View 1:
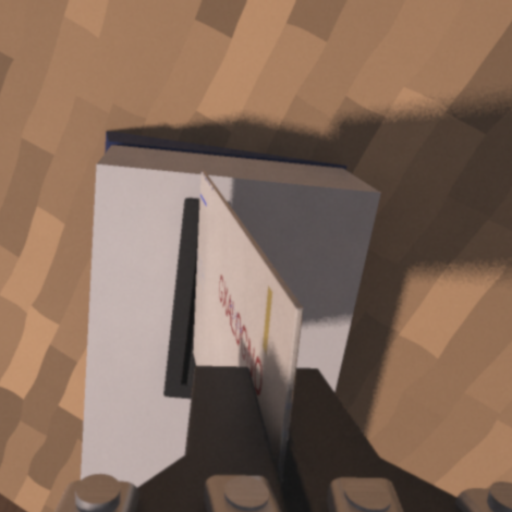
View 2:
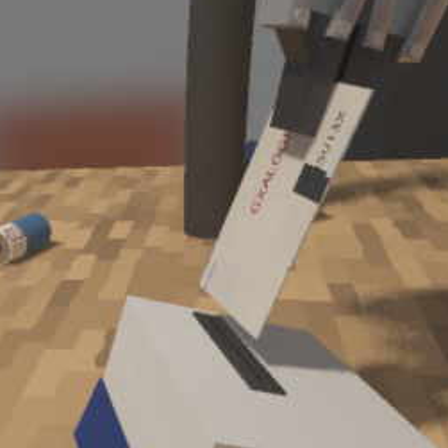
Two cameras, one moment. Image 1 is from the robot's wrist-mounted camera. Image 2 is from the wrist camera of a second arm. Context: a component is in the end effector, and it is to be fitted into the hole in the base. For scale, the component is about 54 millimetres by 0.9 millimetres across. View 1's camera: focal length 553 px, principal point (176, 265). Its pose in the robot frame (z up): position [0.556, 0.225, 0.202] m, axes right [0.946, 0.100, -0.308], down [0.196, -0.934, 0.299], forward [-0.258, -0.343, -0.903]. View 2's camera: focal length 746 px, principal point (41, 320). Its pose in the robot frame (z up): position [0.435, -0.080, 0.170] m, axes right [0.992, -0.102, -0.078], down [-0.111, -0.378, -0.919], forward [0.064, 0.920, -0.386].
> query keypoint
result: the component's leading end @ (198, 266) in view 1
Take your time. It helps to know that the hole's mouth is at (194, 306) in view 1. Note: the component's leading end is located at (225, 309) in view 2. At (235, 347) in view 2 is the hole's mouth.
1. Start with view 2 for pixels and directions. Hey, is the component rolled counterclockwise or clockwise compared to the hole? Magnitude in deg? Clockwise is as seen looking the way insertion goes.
Counterclockwise, 4 degrees

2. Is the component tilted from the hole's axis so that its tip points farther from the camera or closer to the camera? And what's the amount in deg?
Closer, 2 degrees

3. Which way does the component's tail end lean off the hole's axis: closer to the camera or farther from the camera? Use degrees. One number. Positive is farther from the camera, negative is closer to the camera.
+2
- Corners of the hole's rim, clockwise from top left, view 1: (201, 220), (207, 221), (187, 383), (182, 382)
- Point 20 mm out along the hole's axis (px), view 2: (253, 295)

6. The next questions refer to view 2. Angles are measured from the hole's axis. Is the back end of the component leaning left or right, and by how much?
Right, 4°

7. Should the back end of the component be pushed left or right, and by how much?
Left, 4°
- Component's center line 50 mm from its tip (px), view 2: (282, 182)
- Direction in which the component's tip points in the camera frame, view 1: [-0.09, -0.35, 0.93]
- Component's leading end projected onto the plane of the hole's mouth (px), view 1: (197, 257)
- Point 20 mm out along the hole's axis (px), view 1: (196, 337)
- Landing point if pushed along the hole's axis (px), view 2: (218, 329)
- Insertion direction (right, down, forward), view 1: [0.00, -0.35, 0.94]

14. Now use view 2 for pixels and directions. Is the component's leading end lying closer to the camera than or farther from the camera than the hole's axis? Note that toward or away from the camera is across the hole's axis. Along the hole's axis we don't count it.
Farther

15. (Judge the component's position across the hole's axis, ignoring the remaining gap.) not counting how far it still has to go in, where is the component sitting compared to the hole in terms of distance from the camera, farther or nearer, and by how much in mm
farther, 14.0 mm
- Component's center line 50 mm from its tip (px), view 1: (230, 357)

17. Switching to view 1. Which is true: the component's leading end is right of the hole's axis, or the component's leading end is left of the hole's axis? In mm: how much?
Right, 2.3 mm

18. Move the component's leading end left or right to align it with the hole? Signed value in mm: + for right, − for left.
-2.3

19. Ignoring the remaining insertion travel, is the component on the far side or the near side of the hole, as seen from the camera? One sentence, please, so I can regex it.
It is on the near side.

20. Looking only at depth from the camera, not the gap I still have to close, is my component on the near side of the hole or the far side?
It's on the near side.
